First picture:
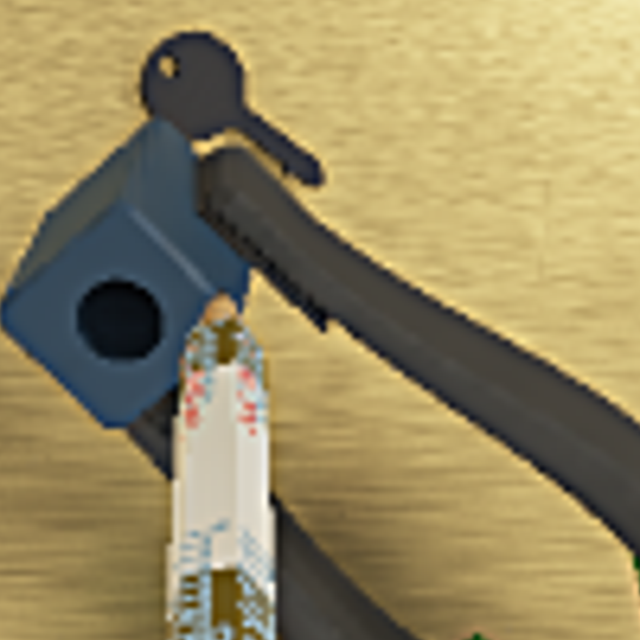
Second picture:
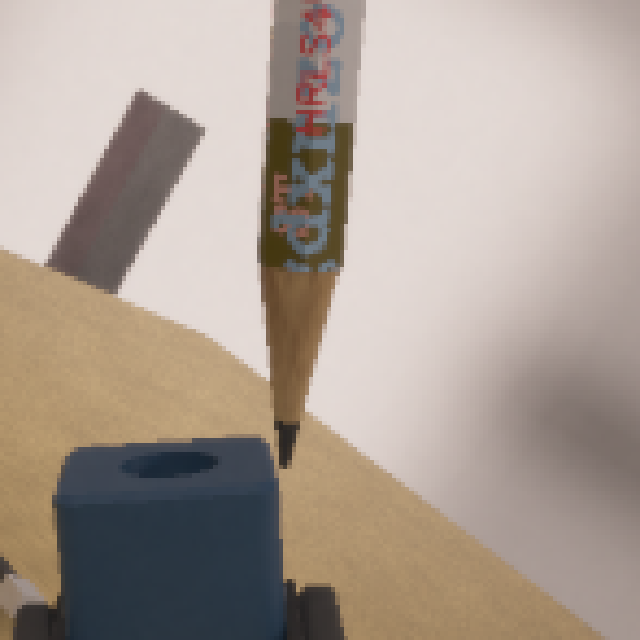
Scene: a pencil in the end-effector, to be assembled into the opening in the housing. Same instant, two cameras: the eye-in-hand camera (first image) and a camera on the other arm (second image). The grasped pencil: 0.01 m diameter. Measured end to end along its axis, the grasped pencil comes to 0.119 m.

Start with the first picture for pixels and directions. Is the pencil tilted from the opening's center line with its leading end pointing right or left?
left
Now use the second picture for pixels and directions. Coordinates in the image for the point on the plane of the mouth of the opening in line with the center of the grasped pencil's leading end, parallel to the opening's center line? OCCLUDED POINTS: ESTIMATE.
(284, 469)
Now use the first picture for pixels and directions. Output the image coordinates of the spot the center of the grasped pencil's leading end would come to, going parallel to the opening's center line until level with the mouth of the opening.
(222, 291)
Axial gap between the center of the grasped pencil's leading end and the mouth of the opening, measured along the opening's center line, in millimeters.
0.2 mm
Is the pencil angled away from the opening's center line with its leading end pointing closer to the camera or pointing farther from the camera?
farther
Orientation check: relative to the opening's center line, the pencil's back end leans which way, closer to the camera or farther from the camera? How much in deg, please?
closer, 5°
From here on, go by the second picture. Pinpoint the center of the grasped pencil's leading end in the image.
(284, 467)
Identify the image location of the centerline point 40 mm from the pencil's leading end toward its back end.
(312, 78)
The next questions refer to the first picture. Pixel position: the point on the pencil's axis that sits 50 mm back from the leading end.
(221, 452)
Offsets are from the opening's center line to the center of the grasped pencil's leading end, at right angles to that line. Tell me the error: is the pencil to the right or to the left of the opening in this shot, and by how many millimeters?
To the right, 11.0 millimeters
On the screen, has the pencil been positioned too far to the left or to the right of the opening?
It has been positioned too far to the right.
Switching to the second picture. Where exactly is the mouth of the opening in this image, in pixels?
(169, 464)
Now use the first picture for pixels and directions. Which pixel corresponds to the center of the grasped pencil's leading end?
(221, 292)
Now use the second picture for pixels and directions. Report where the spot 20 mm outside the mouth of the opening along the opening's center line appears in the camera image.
(156, 284)
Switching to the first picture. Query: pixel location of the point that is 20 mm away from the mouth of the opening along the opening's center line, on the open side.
(94, 387)
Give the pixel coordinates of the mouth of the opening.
(120, 321)
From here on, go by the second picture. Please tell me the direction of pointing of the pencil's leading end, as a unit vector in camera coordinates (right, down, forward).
[-0.05, 0.92, 0.39]
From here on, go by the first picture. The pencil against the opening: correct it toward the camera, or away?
away
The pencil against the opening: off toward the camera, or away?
toward the camera
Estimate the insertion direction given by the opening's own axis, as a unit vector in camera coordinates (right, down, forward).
[0.08, -0.52, 0.85]
